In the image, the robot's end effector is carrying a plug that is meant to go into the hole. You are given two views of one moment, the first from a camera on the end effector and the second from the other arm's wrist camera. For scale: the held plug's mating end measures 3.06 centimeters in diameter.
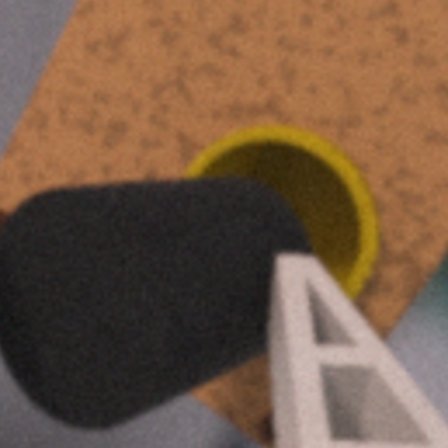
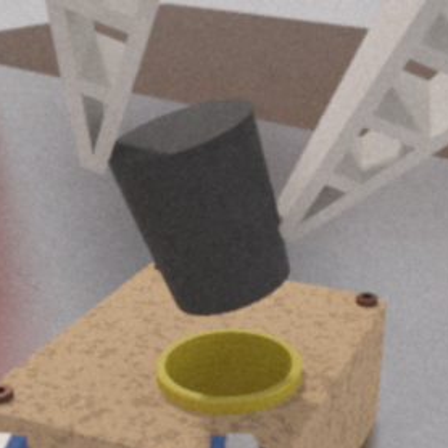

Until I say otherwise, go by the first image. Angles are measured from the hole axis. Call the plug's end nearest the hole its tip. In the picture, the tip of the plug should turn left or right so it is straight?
left

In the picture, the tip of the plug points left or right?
right

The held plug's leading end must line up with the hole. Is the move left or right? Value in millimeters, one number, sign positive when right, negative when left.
-1.3

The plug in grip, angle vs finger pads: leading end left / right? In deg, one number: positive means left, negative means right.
-38.6

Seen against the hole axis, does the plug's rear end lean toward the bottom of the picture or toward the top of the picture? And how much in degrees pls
up, 0.5°

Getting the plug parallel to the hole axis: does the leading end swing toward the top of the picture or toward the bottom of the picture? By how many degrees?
up, 0.5°
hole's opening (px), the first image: (268, 232)
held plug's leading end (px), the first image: (235, 266)
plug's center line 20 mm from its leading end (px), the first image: (153, 288)
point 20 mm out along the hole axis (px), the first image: (230, 255)
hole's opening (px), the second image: (228, 362)
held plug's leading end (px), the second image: (232, 283)
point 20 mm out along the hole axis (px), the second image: (226, 288)
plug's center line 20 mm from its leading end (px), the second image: (204, 204)
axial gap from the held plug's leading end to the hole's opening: 21.7 mm
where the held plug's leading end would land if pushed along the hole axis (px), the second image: (234, 364)
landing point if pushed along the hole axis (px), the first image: (275, 240)

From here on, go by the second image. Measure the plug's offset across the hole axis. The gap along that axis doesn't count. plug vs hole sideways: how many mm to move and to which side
1.4 mm, left
